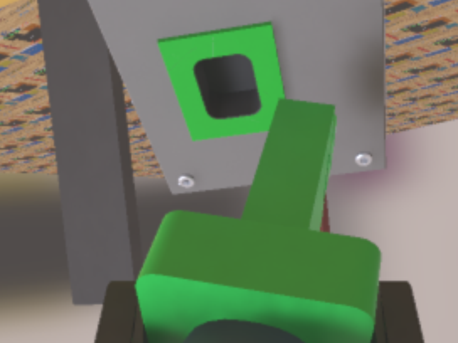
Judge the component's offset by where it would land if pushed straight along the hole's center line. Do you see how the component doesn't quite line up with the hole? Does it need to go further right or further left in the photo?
It needs to go further left.

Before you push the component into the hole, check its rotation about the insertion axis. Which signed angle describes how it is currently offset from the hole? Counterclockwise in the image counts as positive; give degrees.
-10°

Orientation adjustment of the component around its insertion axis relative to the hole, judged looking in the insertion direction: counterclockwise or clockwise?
counterclockwise

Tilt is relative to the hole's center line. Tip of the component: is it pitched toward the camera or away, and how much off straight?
Away, 7°

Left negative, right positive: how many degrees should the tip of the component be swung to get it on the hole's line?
-11°

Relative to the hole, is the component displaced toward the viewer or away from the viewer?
Toward the viewer
